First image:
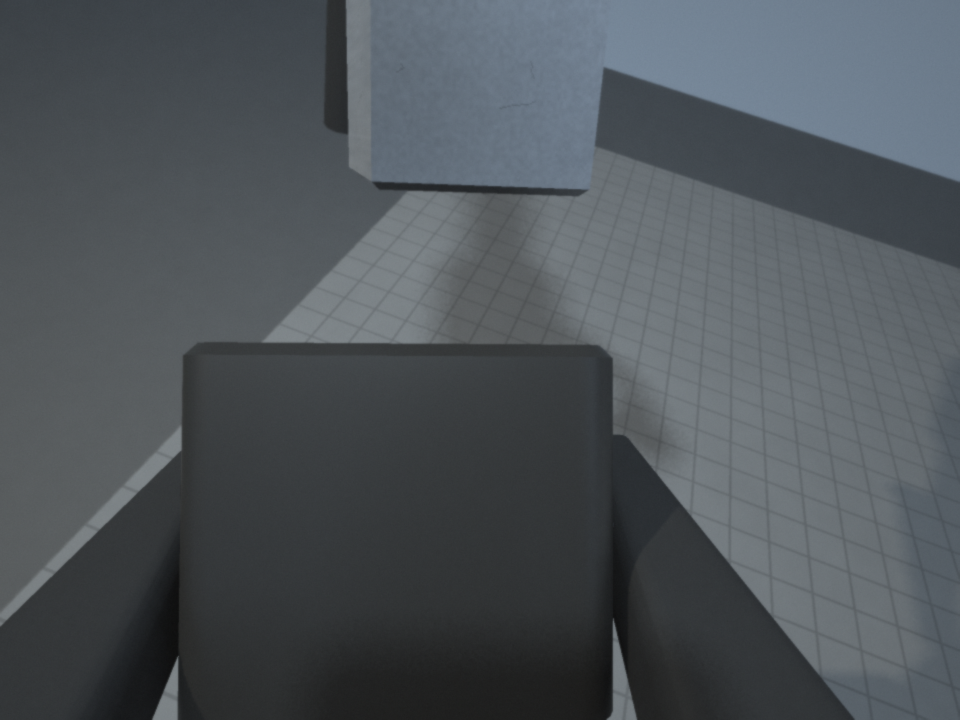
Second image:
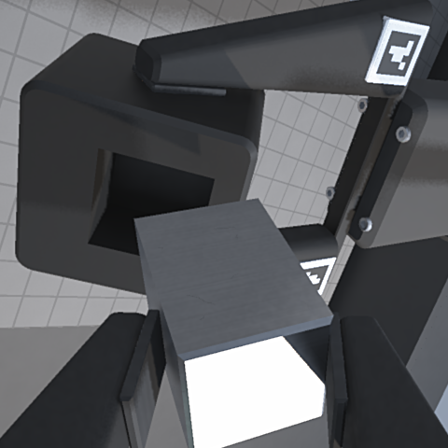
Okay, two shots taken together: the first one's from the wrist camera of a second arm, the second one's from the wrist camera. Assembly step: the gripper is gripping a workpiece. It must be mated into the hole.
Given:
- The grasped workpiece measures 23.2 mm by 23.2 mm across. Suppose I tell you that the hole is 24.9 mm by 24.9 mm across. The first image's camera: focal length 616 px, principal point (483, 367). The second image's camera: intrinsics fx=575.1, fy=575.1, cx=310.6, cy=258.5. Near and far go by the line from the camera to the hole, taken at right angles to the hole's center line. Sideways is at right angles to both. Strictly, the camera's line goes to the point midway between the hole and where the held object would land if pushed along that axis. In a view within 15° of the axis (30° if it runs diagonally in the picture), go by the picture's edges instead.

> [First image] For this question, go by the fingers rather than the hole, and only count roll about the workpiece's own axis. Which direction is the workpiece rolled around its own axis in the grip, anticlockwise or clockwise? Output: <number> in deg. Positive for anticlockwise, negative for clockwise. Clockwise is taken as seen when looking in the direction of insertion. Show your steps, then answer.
Across its tip, its midline runs from (366, 180) to (541, 187)
Square in the fingers, that would run from (366, 181) to (541, 187)
So it's rolled about 1° clockwise
Answer: -1
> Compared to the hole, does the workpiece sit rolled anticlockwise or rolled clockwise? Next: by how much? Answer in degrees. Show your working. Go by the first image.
Across its tip, its midline runs from (366, 180) to (541, 187)
Matched to the hole, that would run from (366, 179) to (547, 189)
So it's rolled about 15° anticlockwise
Answer: Anticlockwise, 15°
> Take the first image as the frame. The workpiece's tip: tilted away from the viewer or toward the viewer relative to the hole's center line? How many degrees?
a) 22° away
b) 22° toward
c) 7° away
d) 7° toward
a
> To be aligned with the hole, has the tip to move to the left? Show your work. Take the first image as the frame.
Tip at (457, 184), hole at (419, 351)
Gap along the axis ≈ 19.3 mm
Pushed straight in, it lands at (456, 346)
Its miss has a component of 37.0 px to the right
Scale that way ≈ 7.76 px/mm
Offset = 37.0 / 7.76 = 4.8 mm
Answer: Yes
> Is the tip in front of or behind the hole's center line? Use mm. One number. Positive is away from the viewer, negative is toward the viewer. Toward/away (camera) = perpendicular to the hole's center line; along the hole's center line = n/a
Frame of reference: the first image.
-13.6
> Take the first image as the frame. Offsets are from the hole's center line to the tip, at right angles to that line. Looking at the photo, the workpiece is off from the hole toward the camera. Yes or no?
Yes
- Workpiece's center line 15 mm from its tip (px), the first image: (463, 43)
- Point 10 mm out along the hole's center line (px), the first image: (419, 280)
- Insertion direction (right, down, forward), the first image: [0.00, 1.00, -0.02]
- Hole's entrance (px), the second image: (149, 212)
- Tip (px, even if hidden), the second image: (201, 255)
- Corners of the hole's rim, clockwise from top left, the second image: (98, 148), (215, 178), (193, 268), (87, 243)
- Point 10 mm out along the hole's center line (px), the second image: (139, 235)
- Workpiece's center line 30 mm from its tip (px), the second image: (248, 362)
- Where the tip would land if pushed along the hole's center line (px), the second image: (212, 207)
